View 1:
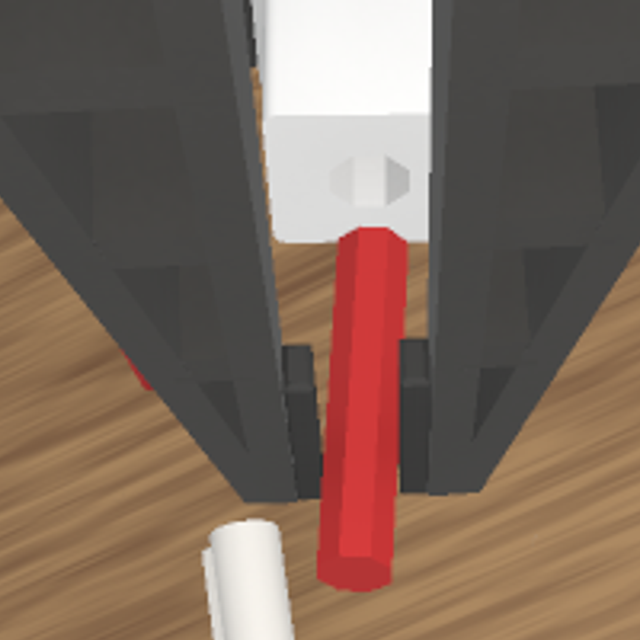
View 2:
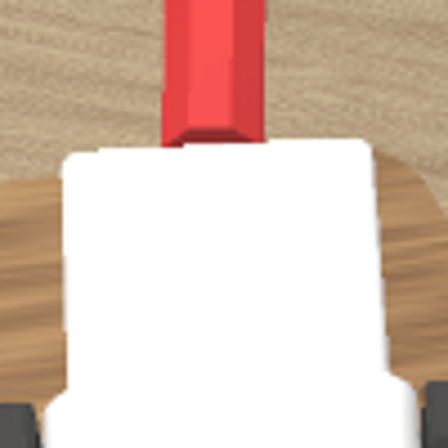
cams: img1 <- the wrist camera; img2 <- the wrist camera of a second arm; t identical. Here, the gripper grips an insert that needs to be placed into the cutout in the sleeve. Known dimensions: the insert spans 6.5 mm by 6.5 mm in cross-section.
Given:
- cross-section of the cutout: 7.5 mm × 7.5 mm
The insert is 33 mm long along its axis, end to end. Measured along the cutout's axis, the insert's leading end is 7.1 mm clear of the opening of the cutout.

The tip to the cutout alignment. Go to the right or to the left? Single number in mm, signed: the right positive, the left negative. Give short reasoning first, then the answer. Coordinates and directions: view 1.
Tip at (373, 249), cutout at (369, 181)
Gap along the axis ≈ 7.1 mm
Pushed straight in, it lands at (372, 183)
Its miss has a component of 2.7 px to the right
Scale that way ≈ 10.74 px/mm
Offset = 2.7 / 10.74 = 0.3 mm
So: -0.3

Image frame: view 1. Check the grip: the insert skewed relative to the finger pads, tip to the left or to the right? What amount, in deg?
5° right

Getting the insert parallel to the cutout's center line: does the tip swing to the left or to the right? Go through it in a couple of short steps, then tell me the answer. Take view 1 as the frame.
Tip at (373, 249)
30 mm back along its center line: (356, 540)
If it were straight, that would be at (376, 549)
The difference has a component of 19.7 px to the left
At about 11.44 px/mm, that's 19.7 / 11.44 = 1.7 mm
Its tail end leans asin(1.7 / 30) = 3° that way, so its tip points to the right
So: left

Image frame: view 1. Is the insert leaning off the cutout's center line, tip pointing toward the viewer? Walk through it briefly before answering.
Tip at (373, 249)
30 mm back along its center line: (356, 540)
If it were straight, that would be at (376, 549)
The difference has a component of 7.7 px toward the viewer
At about 4.94 px/mm, that's 7.7 / 4.94 = 1.6 mm
Its tail end leans asin(1.6 / 30) = 3° that way, so its tip points away from the viewer
So: no

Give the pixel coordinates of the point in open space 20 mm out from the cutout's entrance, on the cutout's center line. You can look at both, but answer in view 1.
(371, 373)

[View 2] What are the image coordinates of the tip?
(212, 161)

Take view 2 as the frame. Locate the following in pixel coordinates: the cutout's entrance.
(221, 250)

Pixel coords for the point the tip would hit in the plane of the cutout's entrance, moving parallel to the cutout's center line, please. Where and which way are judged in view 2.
(217, 252)
